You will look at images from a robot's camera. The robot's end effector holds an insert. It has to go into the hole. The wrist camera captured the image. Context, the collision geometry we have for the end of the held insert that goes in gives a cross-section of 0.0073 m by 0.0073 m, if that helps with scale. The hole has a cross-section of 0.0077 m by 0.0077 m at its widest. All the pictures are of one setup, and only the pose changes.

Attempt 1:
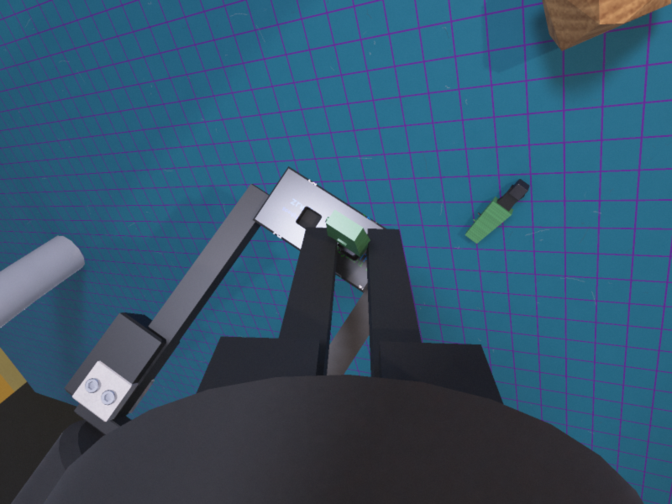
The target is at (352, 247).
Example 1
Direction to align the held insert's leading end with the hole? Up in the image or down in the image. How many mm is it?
0.0 mm
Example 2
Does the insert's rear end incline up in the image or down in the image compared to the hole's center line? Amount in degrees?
0 degrees
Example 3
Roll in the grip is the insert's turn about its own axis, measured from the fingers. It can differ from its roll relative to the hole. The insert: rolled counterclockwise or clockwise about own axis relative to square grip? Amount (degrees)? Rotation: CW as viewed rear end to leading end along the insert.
Clockwise, 32 degrees
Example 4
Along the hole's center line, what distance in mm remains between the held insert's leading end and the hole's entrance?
Can't tell exactly from nearly end-on: about 5 to 26 mm. A look from the side would help.

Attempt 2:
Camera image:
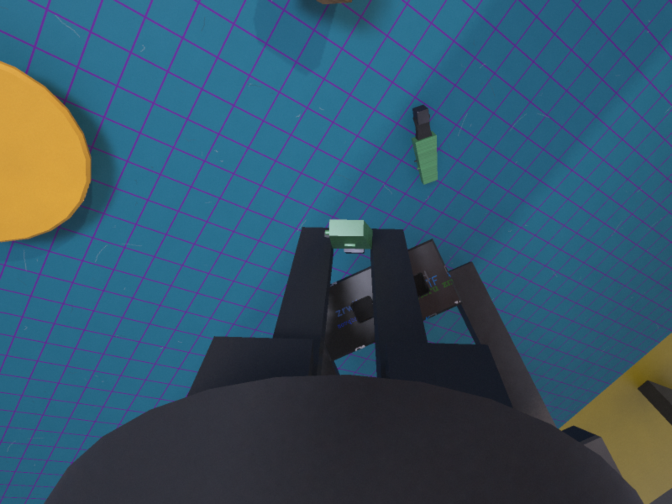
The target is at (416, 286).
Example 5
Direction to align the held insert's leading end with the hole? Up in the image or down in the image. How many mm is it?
Down, 16.1 mm
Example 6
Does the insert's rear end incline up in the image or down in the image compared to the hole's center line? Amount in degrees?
Down, 1 degree
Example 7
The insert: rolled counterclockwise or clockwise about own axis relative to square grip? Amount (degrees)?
0 degrees
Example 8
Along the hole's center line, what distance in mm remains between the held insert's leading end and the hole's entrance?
Can't tell exactly from nearly end-on: about 0 to 15 mm. A look from the side would help.

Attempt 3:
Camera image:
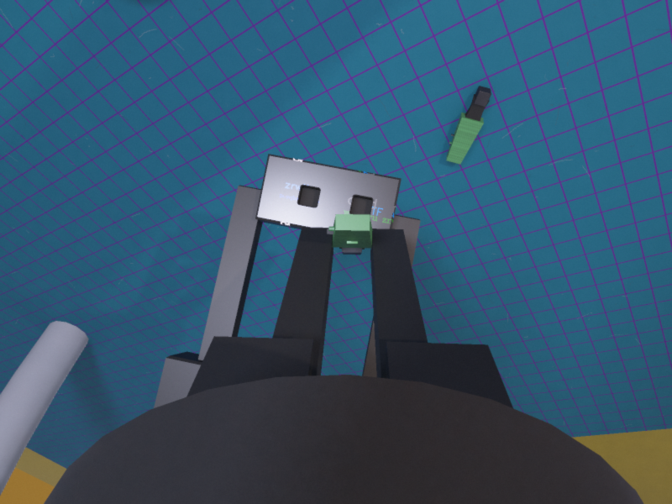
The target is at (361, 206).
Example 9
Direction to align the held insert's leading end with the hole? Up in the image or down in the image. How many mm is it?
Up, 16.0 mm
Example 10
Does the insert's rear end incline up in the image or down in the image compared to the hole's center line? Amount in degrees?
Up, 5 degrees
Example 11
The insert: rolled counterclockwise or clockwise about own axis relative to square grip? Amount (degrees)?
0 degrees
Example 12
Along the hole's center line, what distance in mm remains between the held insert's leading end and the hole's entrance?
Can't tell exactly from nearly end-on: about 2 to 23 mm. A look from the side would help.

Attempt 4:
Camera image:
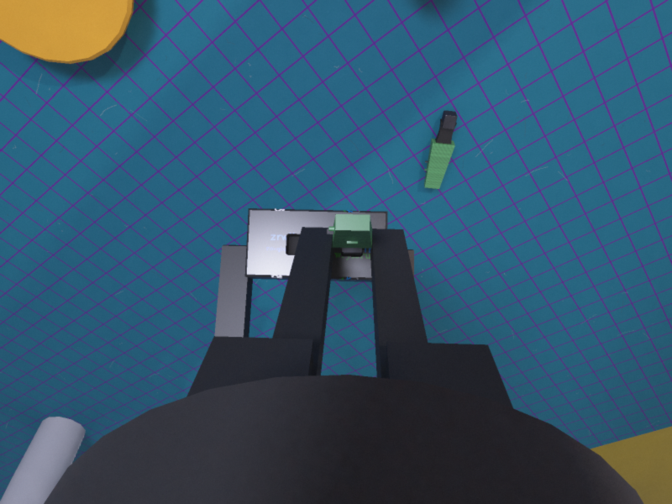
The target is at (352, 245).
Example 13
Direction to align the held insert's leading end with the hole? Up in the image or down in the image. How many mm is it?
0.0 mm
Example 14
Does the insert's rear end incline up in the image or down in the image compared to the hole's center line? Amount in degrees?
0 degrees
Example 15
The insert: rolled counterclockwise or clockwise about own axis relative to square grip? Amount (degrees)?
0 degrees
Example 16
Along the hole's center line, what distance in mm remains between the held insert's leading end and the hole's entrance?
Can't tell exactly from nearly end-on: about 0 to 16 mm. A look from the side would help.

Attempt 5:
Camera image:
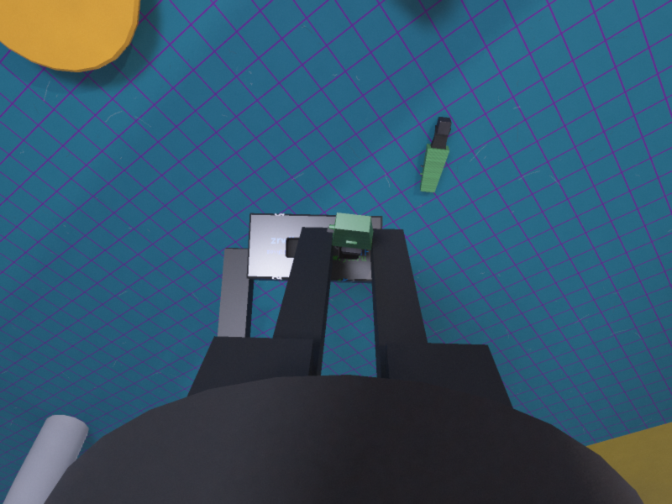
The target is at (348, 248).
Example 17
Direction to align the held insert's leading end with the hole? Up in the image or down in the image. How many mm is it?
Down, 0.1 mm
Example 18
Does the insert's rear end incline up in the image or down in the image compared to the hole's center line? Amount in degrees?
0 degrees
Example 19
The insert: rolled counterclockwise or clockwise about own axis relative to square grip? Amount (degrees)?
Clockwise, 5 degrees
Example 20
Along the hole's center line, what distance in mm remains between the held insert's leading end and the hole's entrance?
Can't tell exactly from nearly end-on: about 6 to 26 mm. A look from the side would help.

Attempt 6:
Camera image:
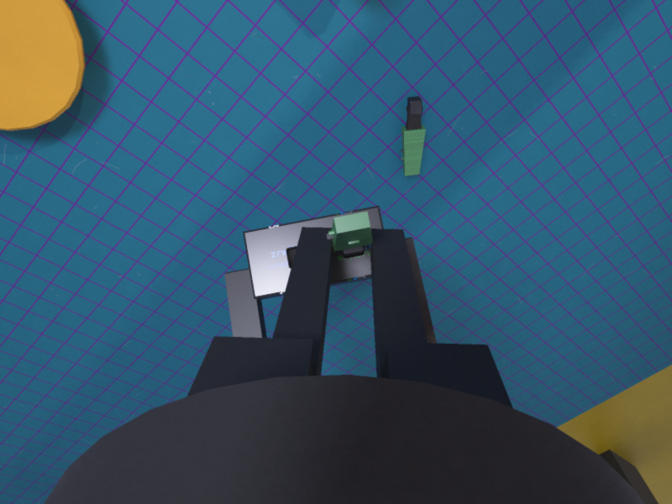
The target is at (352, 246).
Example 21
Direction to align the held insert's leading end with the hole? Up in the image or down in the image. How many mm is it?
0.0 mm
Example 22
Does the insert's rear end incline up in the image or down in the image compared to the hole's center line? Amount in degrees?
0 degrees
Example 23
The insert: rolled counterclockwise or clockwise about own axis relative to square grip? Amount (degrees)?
Counterclockwise, 12 degrees
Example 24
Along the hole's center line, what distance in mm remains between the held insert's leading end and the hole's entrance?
Can't tell exactly from nearly end-on: about 0 to 18 mm. A look from the side would help.

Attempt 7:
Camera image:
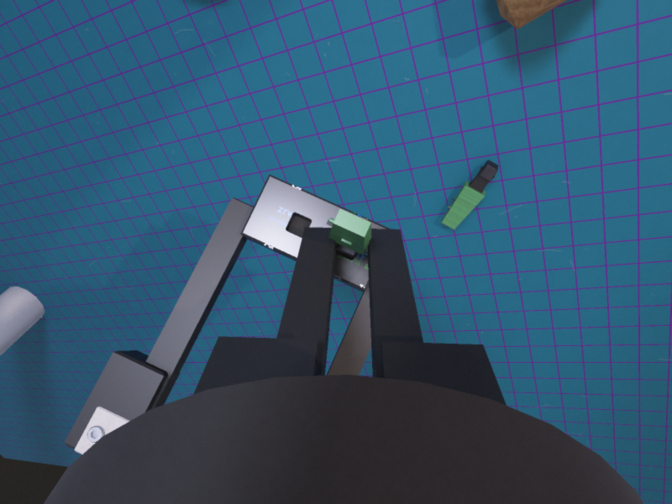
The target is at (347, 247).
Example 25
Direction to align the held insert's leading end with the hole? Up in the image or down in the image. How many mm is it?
0.0 mm
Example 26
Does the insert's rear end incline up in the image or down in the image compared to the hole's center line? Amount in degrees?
0 degrees
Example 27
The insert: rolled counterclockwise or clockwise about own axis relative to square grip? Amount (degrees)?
Clockwise, 23 degrees
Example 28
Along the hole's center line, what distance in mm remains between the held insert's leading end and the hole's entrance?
Can't tell exactly from nearly end-on: about 1 to 22 mm. A look from the side would help.

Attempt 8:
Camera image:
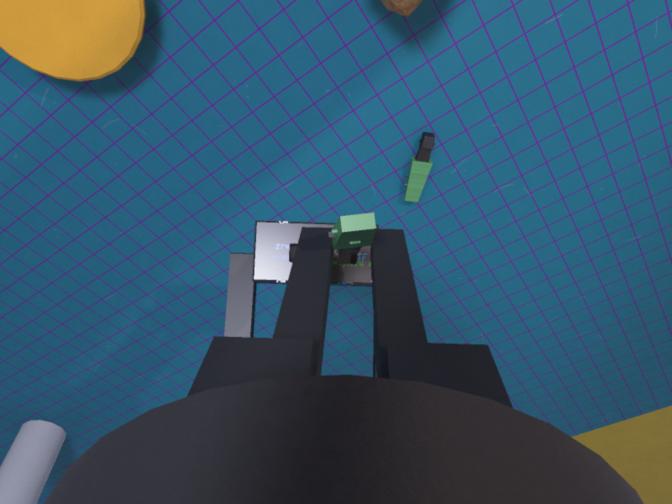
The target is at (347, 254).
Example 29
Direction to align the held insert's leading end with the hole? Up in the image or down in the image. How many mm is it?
Down, 0.3 mm
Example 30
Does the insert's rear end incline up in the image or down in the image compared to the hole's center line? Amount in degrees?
Down, 1 degree
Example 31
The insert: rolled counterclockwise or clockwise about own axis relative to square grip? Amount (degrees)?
Counterclockwise, 8 degrees
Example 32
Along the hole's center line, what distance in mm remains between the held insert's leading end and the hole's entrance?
Can't tell exactly from nearly end-on: about 22 to 44 mm. A look from the side would help.
